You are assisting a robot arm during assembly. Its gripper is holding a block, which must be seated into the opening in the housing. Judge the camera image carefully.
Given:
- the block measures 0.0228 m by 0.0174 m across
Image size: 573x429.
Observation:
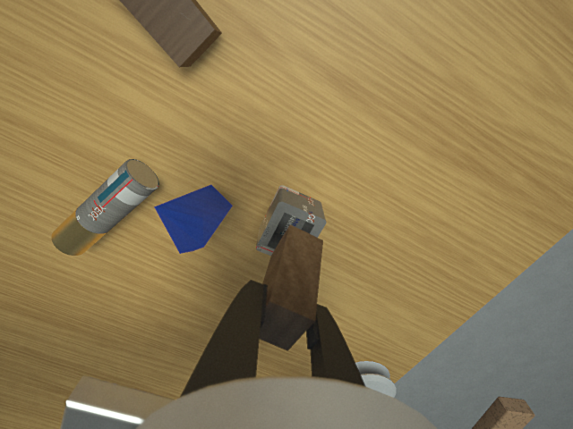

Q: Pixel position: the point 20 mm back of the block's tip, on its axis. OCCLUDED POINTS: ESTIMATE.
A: x=289, y=278
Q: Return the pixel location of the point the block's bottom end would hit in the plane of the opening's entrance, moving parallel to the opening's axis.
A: x=295, y=226
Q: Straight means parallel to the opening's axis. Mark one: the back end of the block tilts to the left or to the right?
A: left
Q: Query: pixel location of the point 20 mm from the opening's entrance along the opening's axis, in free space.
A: x=290, y=256
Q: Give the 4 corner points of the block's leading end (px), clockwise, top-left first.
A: x=289, y=224, x=323, y=240, x=301, y=269, x=271, y=255
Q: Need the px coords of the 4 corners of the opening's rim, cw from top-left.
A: x=284, y=212, x=314, y=225, x=295, y=257, x=266, y=245
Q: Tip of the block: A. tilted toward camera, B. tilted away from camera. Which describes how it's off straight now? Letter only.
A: A
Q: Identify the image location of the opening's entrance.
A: x=290, y=235
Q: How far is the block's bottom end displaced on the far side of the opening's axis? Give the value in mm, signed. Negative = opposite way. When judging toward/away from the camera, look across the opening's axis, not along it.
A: -5.9
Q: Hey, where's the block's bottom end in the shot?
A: x=296, y=248
